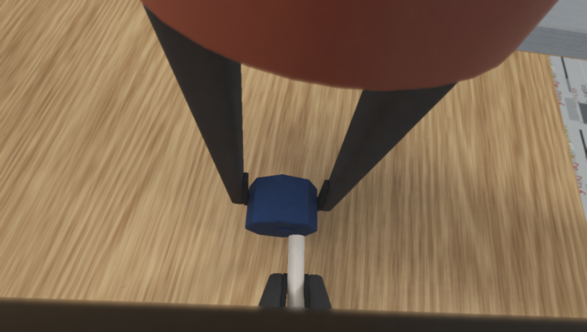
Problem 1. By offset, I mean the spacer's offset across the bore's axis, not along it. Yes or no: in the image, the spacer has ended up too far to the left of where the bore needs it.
No
